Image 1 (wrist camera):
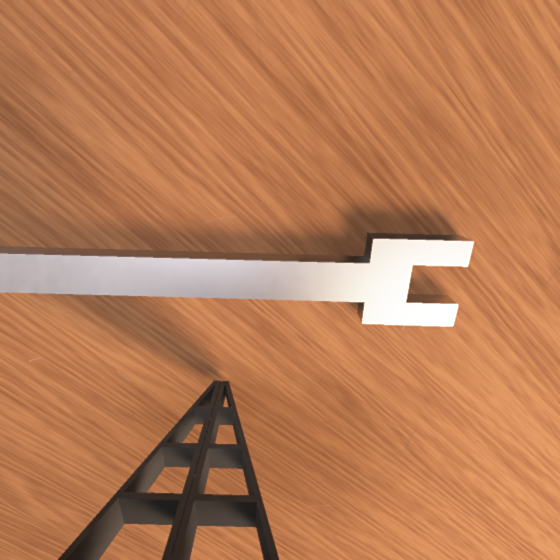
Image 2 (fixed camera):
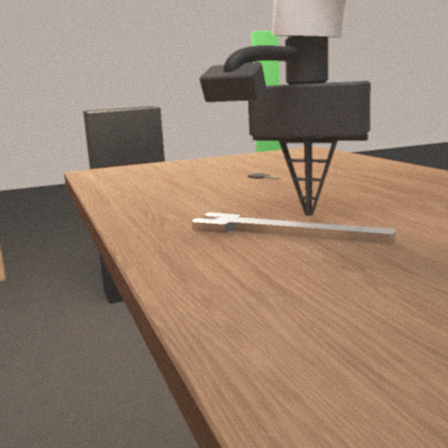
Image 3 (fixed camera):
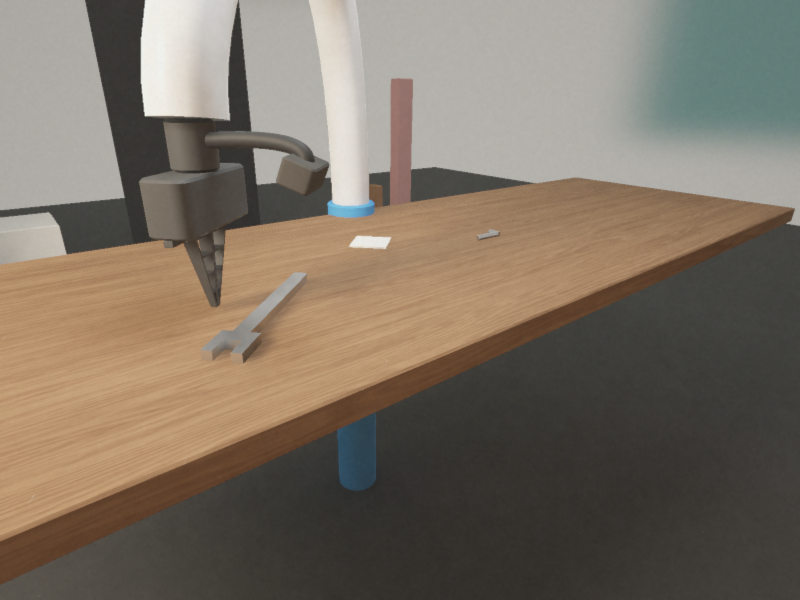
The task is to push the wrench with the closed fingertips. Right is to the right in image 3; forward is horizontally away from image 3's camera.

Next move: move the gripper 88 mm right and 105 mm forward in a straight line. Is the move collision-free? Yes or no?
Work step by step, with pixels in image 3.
Path of the gripper's tip: (215, 305) to (315, 273)
Height above the table: 4 mm to 4 mm
After 88 mm, a finger hits the wrench at (286, 280).
Answer: No
